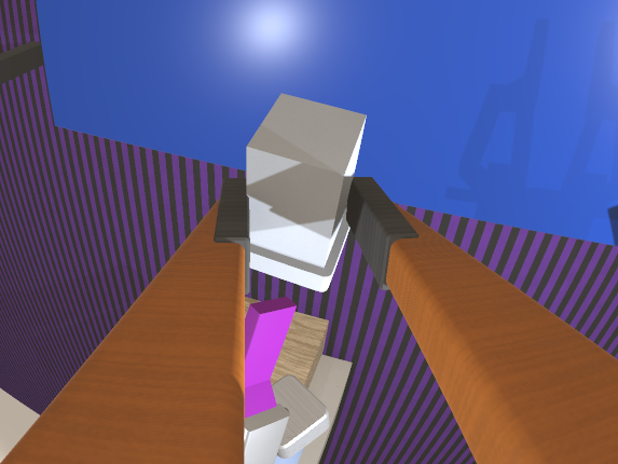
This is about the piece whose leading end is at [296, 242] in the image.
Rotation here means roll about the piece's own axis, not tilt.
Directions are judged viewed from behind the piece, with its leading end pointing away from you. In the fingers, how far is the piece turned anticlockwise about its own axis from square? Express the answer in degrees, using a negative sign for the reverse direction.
-23.7
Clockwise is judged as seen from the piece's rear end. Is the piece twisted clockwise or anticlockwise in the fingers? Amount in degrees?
Clockwise, 23.7 deg
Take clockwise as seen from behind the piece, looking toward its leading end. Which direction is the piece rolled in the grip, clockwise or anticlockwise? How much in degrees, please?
Clockwise, 23.7 deg
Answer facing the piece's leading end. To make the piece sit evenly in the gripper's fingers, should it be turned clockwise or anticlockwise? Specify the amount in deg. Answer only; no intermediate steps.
Clockwise, 23.7 deg
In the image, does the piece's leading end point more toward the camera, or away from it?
Away
